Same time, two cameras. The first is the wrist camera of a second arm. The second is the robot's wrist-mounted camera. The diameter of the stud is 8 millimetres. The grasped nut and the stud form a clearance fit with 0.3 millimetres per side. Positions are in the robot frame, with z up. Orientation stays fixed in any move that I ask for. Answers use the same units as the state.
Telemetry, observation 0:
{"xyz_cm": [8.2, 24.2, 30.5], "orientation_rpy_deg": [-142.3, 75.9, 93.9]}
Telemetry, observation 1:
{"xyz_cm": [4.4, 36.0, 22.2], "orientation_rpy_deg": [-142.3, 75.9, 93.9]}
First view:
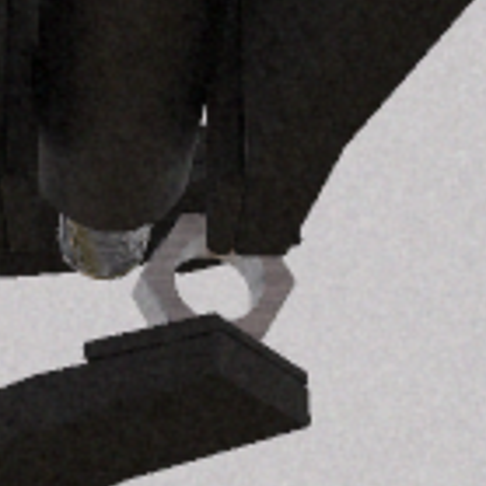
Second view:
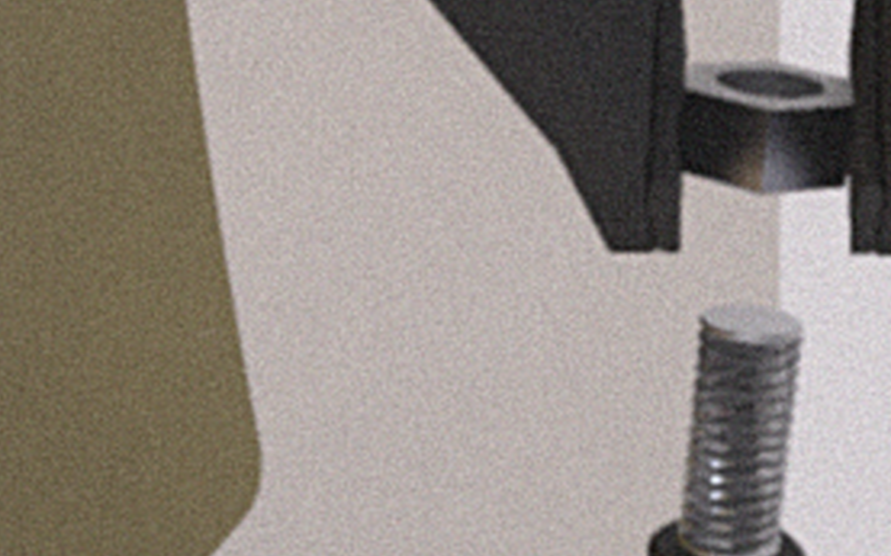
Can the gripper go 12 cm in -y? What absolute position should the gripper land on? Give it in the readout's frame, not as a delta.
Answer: [4.4, 24.0, 22.2]
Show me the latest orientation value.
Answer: [-142.3, 75.9, 93.9]
